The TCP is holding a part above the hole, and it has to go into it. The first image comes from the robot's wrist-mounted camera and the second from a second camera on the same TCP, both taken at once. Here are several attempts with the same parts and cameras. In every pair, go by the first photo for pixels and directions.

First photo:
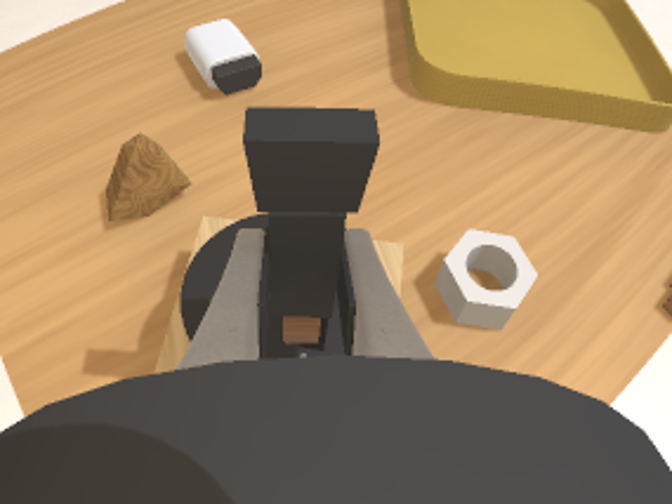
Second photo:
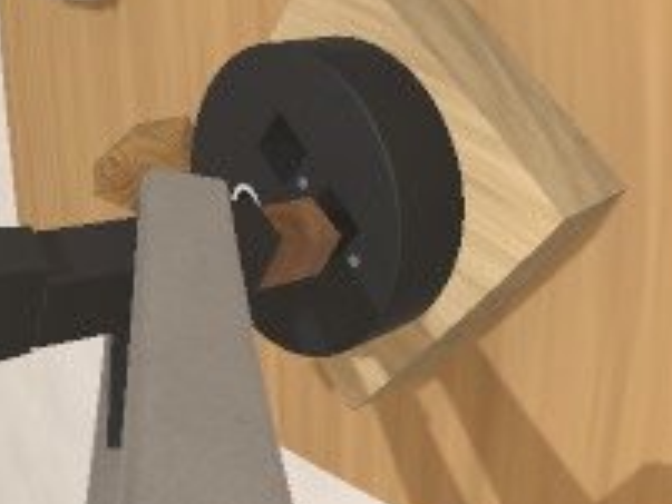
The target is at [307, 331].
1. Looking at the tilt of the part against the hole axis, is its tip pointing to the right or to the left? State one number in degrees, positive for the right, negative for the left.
0
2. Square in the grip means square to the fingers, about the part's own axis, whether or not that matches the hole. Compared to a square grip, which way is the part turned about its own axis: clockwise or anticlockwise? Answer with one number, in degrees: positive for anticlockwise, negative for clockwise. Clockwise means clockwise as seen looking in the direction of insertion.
0
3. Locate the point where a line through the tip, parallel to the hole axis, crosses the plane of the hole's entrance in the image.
[300, 331]
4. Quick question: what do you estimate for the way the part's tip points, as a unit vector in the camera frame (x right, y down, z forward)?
[-0.02, 0.63, 0.78]

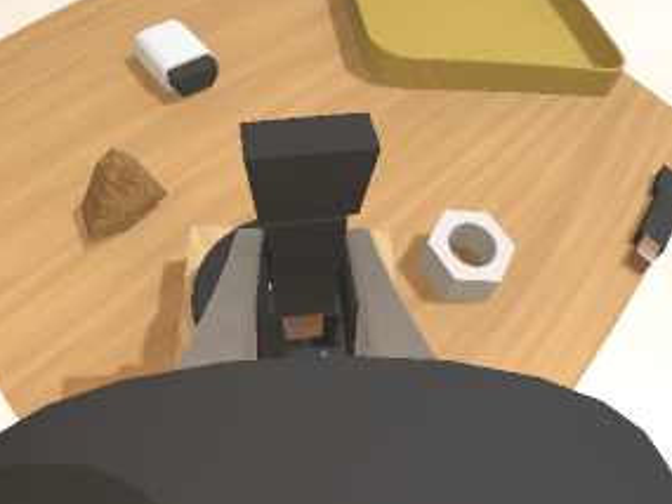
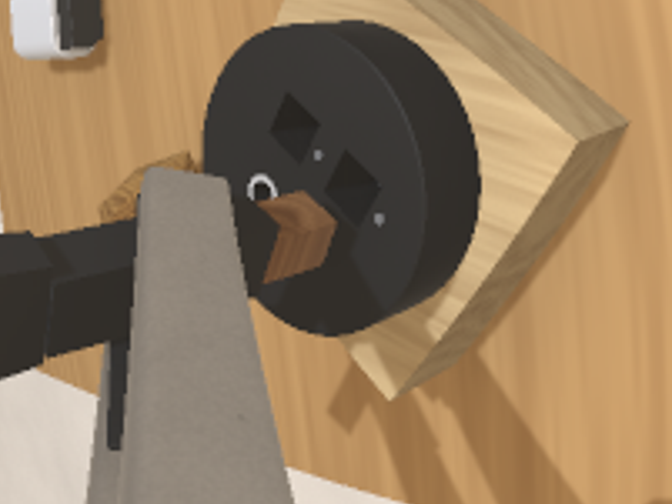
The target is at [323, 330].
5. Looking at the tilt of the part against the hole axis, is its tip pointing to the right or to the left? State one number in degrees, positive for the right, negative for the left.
+3
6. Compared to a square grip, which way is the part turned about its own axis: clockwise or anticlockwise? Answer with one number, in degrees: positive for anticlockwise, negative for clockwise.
+8
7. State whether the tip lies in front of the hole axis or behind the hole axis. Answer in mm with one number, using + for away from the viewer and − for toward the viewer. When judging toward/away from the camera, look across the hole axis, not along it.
-2
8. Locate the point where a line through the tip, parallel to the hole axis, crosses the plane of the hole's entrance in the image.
[299, 332]
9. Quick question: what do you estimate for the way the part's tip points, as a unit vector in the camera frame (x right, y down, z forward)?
[-0.01, 0.58, 0.81]

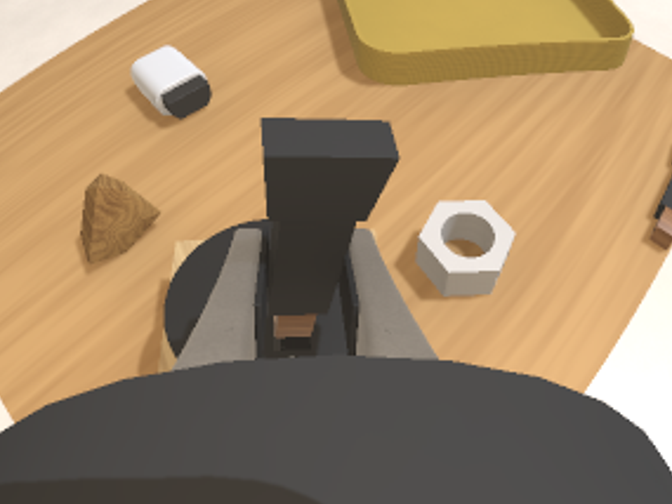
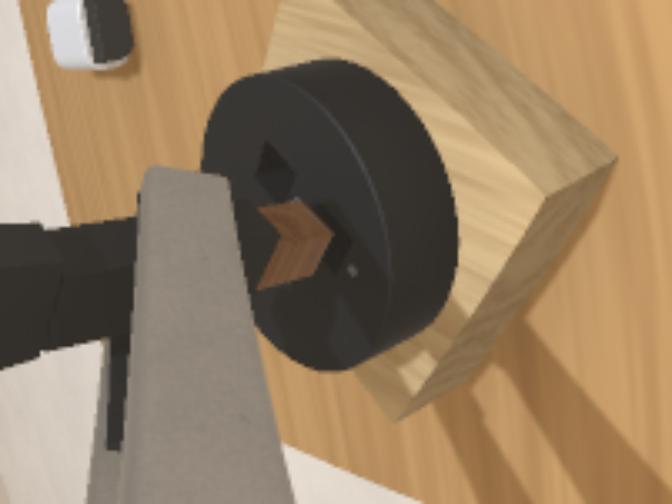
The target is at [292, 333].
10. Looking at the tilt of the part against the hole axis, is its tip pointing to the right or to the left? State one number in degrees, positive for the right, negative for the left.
-11
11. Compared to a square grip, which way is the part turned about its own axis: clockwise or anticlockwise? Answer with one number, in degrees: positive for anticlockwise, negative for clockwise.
+5
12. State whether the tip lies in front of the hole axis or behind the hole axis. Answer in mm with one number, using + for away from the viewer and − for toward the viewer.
+2
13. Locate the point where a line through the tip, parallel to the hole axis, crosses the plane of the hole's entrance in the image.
[292, 327]
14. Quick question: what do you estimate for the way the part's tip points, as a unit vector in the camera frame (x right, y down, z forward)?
[-0.10, 0.57, 0.81]
